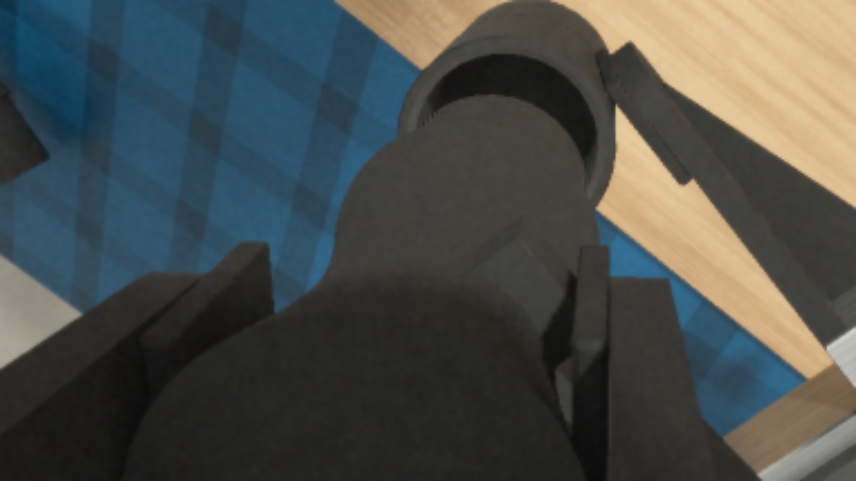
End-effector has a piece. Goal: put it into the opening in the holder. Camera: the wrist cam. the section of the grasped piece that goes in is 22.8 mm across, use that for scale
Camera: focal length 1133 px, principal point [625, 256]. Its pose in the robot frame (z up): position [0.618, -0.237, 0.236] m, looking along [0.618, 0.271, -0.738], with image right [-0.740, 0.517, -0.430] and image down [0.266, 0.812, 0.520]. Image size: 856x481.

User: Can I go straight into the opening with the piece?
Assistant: Yes. It's lined up and straight, so guide it straight in.

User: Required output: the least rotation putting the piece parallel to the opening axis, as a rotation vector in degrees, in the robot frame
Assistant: [0, 0, 0]

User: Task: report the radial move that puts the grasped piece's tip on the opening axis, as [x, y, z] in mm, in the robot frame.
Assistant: [0.7, 0.0, 0.4]

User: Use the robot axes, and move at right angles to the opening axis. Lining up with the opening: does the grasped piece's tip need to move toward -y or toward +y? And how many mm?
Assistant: 0.0 mm
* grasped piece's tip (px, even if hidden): [493, 186]
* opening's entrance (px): [506, 147]
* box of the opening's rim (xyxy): [414, 54, 598, 234]
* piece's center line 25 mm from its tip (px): [469, 249]
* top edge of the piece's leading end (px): [490, 98]
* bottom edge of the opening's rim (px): [509, 234]
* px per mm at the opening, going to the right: 7.1
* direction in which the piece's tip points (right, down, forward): [-0.01, -0.31, 0.95]
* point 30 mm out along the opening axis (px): [482, 203]

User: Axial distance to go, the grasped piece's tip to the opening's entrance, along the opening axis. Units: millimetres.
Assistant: Unclear from nearly end-on: about 19 to 37 mm. A side view would help.
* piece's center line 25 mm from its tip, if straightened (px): [468, 249]
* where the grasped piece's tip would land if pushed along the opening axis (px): [510, 144]
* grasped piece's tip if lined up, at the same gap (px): [488, 190]
